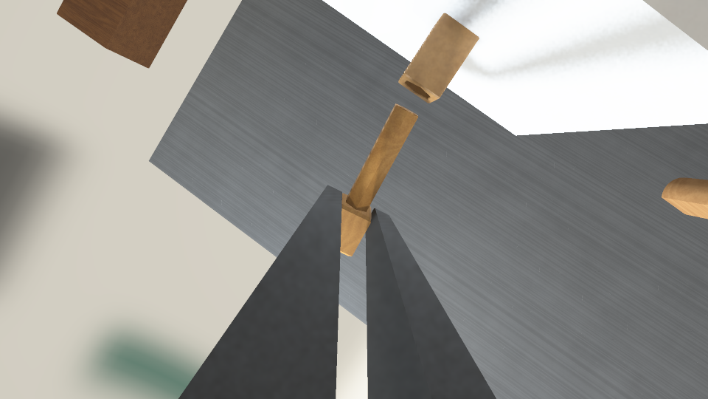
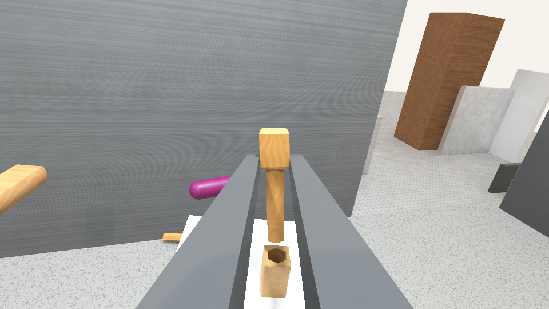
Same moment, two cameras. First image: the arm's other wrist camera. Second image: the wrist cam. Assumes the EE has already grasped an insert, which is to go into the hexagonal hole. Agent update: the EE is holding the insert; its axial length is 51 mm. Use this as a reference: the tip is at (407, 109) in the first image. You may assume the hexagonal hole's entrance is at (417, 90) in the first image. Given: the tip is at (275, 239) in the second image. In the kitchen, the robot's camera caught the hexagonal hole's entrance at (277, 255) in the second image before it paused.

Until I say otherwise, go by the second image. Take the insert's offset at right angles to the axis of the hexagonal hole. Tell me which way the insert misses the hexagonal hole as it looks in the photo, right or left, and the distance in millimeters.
Left, 1.6 millimeters
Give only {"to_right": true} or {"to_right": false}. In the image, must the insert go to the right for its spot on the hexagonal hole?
{"to_right": true}
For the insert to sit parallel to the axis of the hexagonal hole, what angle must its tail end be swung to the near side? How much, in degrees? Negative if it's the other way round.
11.3
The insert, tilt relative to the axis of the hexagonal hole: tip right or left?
Right
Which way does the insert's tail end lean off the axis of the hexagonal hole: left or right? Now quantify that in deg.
Left, 8.3 degrees
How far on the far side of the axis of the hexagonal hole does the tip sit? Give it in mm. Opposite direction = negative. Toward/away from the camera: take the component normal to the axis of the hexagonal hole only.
4.0
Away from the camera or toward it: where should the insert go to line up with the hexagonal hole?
Toward it
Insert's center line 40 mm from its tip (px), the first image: (349, 217)
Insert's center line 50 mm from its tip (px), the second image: (273, 130)
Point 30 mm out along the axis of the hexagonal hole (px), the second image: (285, 199)
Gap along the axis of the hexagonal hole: 5.5 mm
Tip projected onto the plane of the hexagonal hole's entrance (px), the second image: (274, 248)
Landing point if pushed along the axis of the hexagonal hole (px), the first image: (417, 94)
